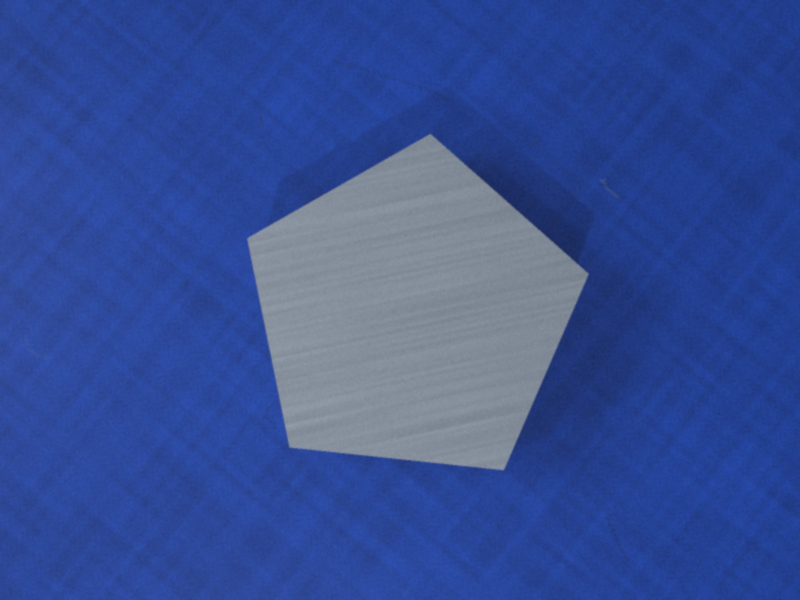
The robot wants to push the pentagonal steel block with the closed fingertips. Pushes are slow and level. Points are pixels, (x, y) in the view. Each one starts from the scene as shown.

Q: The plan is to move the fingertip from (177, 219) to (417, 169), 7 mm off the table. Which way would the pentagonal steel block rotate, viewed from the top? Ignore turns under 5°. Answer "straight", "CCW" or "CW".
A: CW

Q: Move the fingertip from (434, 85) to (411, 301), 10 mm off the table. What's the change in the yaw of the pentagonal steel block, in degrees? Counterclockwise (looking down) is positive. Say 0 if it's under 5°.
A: 0

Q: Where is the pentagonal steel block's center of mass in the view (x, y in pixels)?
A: (411, 314)

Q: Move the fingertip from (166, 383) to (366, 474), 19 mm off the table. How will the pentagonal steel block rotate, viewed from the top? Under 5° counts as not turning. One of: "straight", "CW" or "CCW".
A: CCW

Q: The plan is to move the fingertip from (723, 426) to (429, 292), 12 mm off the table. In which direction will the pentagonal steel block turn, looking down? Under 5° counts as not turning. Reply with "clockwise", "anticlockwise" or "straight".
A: anticlockwise

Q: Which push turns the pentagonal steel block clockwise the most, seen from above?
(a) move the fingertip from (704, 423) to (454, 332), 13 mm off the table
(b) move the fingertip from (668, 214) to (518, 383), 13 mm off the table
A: (b)
